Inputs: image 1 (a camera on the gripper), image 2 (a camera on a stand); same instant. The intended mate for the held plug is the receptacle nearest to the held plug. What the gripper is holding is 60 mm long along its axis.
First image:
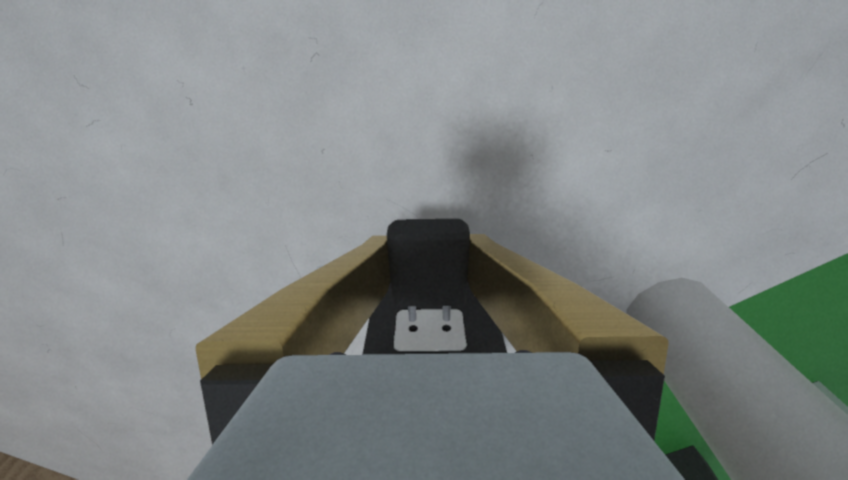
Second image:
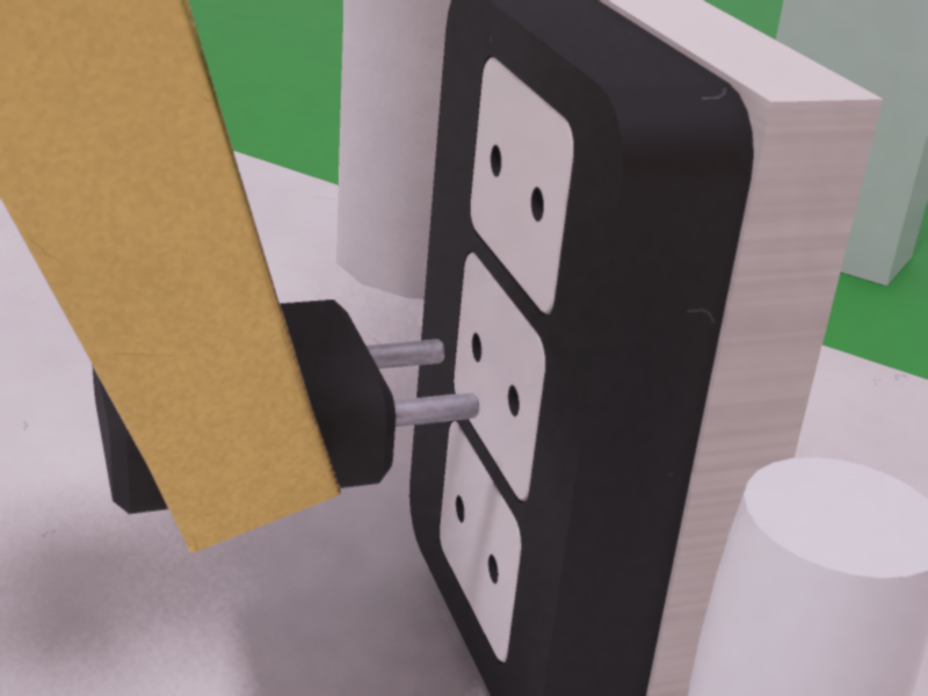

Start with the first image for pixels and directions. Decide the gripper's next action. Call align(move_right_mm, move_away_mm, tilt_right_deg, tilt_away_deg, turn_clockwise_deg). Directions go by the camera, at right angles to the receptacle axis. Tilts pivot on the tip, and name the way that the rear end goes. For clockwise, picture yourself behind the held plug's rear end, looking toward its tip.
align(0.1, -0.1, 0, 0, 0)
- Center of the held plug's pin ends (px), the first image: [429, 319]
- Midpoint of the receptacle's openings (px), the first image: [429, 328]
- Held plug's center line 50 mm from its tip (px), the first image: [428, 244]
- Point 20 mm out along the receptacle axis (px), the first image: [429, 301]
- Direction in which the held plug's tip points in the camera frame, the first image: [0.02, 0.85, 0.52]
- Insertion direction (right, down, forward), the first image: [0.02, 0.85, 0.52]
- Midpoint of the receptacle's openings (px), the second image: [494, 373]
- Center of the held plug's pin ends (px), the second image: [458, 377]
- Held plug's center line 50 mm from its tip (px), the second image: [165, 405]
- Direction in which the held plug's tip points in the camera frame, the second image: [0.94, -0.08, 0.32]
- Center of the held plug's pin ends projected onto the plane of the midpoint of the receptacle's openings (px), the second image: [494, 373]
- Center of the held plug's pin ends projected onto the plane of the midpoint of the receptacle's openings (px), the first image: [429, 328]
